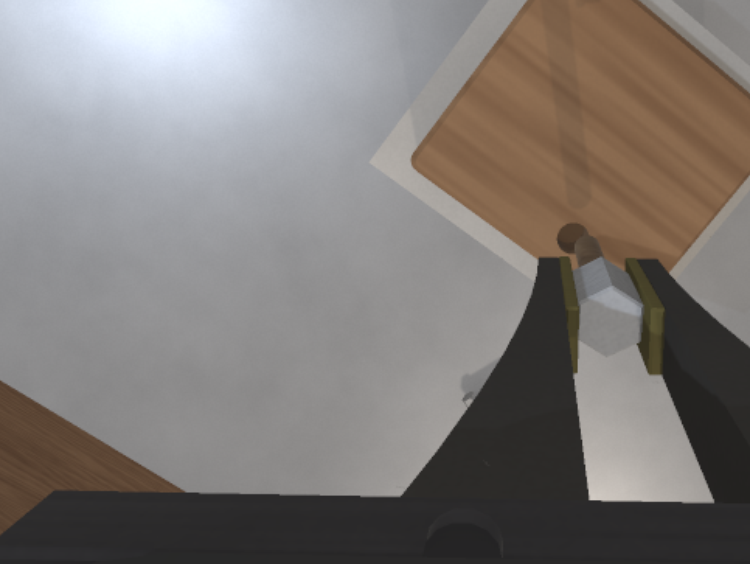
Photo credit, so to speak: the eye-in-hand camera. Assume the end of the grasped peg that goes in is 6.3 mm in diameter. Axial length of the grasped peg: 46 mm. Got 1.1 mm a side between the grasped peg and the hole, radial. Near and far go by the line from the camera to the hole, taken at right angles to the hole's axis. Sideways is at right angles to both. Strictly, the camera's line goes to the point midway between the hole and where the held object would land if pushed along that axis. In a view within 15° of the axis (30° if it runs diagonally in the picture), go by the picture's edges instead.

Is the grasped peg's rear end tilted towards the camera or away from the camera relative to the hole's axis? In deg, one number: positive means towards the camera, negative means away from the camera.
+2
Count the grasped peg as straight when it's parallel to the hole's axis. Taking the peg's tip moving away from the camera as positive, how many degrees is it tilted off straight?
2°
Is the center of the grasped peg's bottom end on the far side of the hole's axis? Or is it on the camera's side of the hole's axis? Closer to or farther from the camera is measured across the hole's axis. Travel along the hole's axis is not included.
far side
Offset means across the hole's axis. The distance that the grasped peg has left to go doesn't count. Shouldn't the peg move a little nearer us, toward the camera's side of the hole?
Yes
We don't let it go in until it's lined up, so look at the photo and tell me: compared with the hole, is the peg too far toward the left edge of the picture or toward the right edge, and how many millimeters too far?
Toward the right edge, 2.3 mm
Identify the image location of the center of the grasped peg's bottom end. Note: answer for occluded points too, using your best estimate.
(587, 247)
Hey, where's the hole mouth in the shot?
(573, 238)
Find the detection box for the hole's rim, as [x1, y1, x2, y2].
[556, 222, 589, 254]
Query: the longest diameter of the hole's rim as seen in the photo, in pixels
33
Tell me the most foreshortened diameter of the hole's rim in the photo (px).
31
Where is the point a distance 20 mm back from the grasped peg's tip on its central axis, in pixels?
(594, 273)
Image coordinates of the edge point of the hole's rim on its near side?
(566, 224)
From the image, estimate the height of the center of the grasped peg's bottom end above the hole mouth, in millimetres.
5.7
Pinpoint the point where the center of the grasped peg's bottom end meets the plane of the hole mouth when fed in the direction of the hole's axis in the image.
(583, 241)
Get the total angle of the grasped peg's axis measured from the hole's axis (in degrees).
4
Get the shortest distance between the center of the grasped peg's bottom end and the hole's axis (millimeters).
2.9
